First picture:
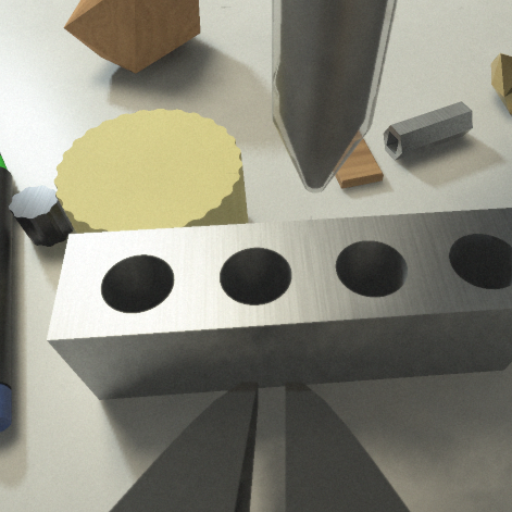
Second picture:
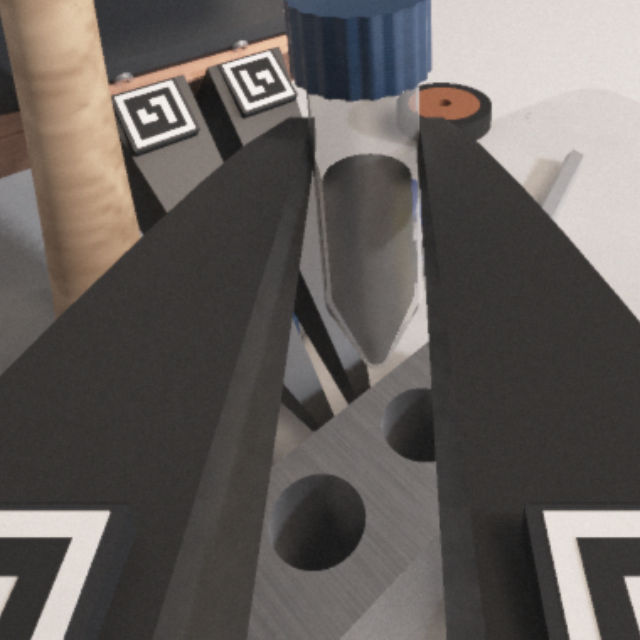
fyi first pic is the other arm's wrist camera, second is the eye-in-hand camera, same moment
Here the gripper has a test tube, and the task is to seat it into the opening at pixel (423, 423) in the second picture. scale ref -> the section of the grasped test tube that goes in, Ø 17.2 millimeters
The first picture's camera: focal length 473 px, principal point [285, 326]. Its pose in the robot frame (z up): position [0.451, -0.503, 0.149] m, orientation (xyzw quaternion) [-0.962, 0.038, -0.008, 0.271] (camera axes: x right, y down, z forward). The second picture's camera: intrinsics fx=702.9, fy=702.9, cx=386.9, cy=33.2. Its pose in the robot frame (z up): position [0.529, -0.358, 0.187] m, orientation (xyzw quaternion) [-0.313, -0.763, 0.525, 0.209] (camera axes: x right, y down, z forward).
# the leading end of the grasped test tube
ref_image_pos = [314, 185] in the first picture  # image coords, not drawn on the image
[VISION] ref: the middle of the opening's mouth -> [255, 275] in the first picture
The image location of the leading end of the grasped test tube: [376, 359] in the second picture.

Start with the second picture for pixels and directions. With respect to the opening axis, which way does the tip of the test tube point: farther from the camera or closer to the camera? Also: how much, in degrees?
1° farther
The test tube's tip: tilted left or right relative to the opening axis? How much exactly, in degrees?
1° right
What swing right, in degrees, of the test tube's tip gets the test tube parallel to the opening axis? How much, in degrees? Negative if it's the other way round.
-1
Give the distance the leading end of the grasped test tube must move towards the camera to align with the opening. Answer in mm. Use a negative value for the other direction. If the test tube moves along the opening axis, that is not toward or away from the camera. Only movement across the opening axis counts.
-9.6
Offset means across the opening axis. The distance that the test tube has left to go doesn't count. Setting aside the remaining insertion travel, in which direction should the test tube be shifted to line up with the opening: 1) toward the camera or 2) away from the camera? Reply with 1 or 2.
2
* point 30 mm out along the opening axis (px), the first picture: [246, 179]
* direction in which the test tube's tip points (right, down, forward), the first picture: [-0.03, 0.52, 0.85]
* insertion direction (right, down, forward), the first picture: [0.00, 0.52, 0.85]
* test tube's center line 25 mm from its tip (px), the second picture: [370, 250]
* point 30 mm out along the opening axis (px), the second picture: [425, 310]
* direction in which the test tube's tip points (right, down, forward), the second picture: [0.03, 0.92, 0.38]
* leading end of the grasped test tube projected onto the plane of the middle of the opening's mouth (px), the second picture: [378, 465]
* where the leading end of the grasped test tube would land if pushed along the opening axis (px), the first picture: [309, 271]
